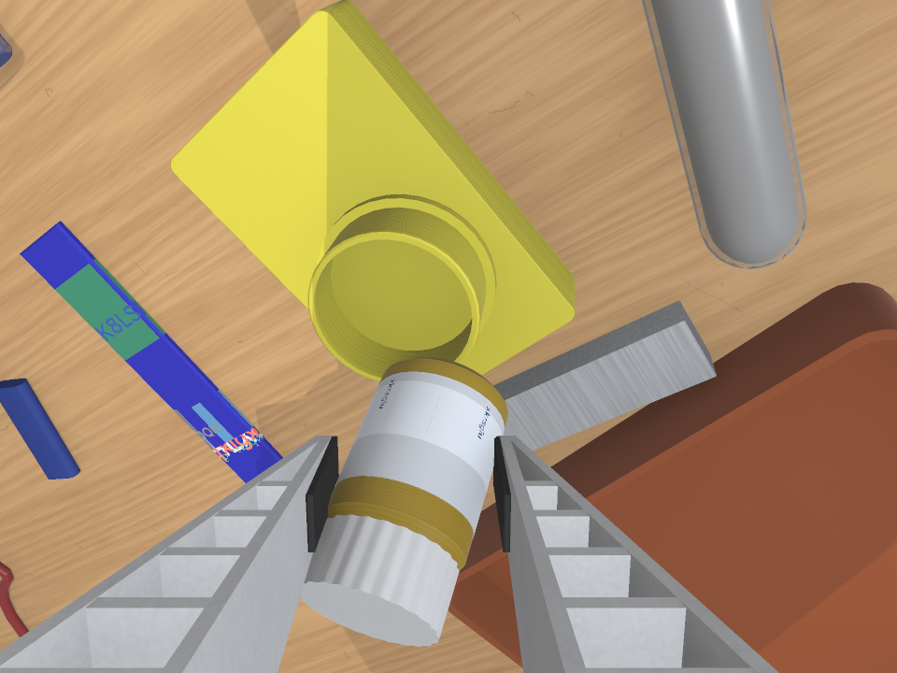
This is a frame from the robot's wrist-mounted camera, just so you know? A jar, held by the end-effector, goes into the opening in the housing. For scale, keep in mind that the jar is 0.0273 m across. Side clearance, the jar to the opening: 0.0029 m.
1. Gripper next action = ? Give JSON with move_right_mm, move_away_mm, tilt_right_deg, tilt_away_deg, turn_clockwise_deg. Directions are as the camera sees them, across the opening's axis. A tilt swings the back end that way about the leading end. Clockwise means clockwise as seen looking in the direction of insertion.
{"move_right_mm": -16.0, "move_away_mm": -11.1, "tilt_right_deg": 2, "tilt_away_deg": -22, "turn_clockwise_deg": 0}
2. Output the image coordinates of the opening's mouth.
[392, 314]
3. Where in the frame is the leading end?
[446, 392]
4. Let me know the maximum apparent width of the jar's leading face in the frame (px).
111 px
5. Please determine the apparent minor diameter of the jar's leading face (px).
59 px
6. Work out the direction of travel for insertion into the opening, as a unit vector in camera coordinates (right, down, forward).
[0.15, -0.52, 0.84]
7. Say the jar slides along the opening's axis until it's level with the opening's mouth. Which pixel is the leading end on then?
[449, 380]
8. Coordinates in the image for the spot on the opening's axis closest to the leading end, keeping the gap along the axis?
[387, 324]
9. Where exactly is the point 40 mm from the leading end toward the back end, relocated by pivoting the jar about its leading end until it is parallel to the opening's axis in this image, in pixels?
[409, 534]
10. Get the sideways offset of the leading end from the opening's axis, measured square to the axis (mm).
19.4 mm
